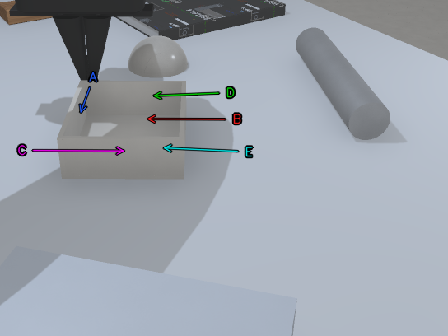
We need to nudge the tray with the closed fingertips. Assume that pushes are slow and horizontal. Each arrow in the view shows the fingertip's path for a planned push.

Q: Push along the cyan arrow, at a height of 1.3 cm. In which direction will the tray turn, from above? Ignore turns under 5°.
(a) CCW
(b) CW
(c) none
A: b

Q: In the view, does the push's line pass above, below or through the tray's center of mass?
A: Below it

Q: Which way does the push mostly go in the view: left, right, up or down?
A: left

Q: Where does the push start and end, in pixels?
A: From [237, 151] to [164, 147]
